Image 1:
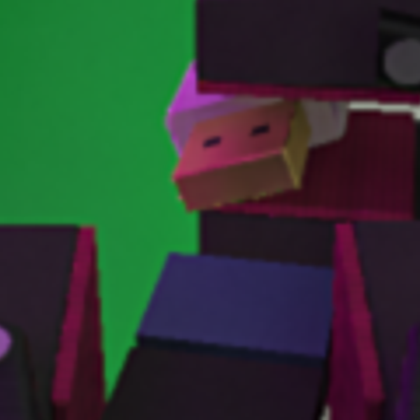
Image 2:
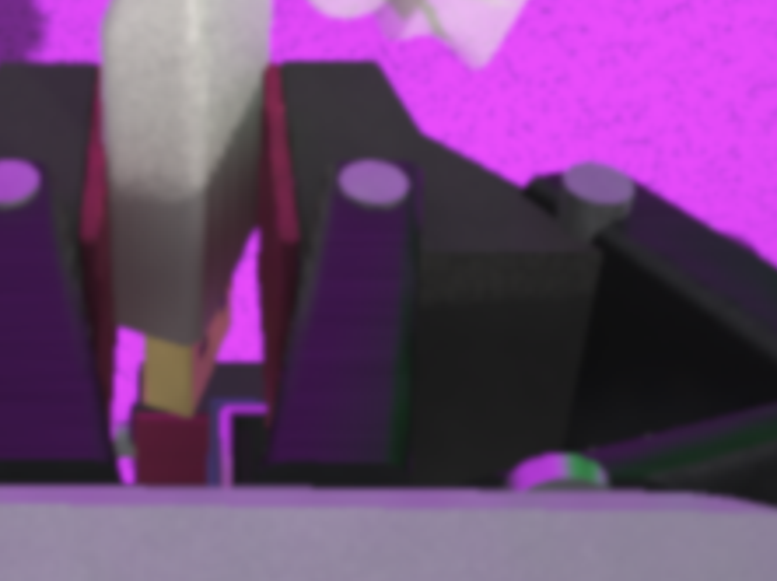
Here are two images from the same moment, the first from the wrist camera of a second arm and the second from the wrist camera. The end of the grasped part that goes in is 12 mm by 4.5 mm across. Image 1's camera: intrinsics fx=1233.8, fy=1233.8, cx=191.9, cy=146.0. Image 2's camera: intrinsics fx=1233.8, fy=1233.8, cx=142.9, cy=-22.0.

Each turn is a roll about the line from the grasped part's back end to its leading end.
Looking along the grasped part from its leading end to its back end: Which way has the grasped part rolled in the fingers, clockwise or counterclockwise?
counterclockwise

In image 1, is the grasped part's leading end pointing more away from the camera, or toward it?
toward
